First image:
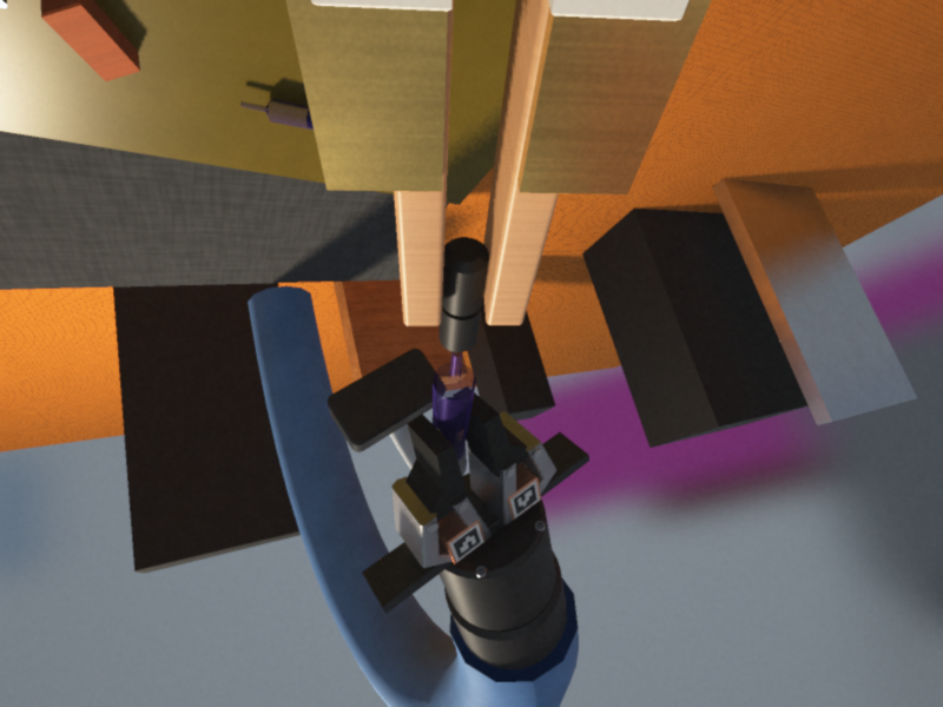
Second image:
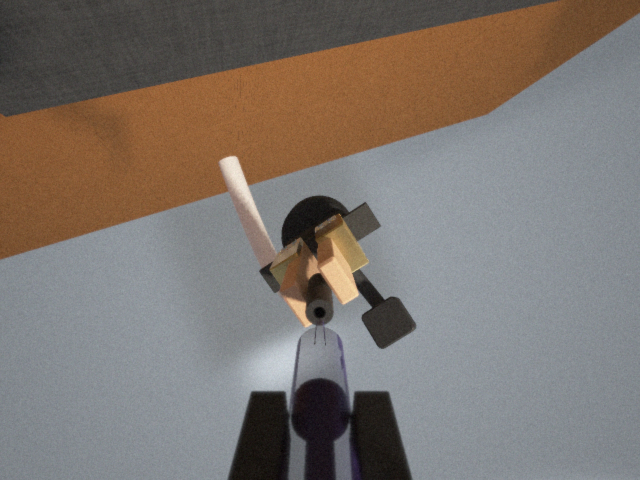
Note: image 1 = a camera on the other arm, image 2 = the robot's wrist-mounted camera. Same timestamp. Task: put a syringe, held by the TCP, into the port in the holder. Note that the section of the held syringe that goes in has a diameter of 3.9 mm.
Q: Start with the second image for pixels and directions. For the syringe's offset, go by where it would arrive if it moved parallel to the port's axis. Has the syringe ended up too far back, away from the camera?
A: Yes
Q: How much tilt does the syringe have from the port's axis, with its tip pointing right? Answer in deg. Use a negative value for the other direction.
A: 0
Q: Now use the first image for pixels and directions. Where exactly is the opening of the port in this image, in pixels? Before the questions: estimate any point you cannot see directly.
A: [457, 336]
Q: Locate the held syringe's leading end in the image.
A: [457, 352]
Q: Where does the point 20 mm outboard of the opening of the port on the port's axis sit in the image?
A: [455, 368]
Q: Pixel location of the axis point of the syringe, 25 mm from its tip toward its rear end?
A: [453, 387]
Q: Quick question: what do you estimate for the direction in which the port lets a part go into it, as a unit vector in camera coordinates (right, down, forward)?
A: [0.07, -0.49, -0.87]
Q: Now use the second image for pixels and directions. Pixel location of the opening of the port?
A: [319, 312]
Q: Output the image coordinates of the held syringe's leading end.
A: [320, 322]
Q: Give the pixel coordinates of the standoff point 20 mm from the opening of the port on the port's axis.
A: [319, 335]
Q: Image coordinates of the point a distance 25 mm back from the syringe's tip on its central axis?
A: [320, 356]
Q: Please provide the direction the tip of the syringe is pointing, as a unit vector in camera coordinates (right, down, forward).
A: [0.00, -0.19, 0.98]
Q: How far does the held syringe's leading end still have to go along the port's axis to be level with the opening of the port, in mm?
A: 8.4 mm
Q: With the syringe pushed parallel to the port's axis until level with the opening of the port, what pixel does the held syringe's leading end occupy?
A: [320, 314]
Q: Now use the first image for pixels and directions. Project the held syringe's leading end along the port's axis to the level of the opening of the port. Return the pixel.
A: [458, 338]
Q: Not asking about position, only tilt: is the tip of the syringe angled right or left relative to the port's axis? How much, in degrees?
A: 0°
